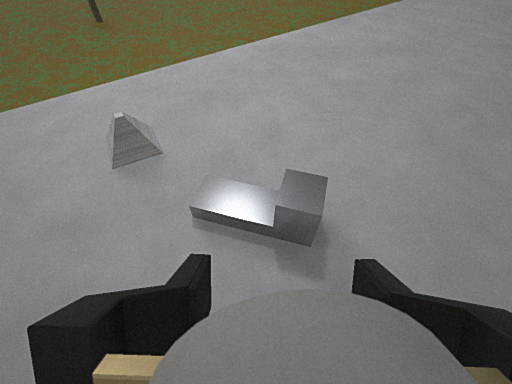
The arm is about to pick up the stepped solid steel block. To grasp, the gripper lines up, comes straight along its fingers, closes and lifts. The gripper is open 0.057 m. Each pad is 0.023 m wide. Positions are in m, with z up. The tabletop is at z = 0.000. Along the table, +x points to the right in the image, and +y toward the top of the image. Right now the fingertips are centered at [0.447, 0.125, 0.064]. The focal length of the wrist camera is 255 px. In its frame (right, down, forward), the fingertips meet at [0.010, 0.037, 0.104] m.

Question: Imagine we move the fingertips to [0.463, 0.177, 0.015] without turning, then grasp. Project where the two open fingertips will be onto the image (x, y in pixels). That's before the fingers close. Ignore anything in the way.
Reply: [252, 231] and [336, 234]

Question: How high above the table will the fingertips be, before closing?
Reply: 0.015 m

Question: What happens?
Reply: It's held firmly, and lifts cleanly.

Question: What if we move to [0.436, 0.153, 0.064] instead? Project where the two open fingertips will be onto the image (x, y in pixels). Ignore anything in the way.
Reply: [194, 223] and [314, 227]

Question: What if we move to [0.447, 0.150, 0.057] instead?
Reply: [218, 235] and [335, 239]

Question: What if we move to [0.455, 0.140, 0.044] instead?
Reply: [235, 267] and [348, 271]

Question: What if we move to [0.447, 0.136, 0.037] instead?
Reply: [220, 279] and [331, 282]

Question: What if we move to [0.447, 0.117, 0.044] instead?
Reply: [215, 315] and [342, 320]

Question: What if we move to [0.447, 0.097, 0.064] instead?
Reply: [202, 363] and [371, 369]
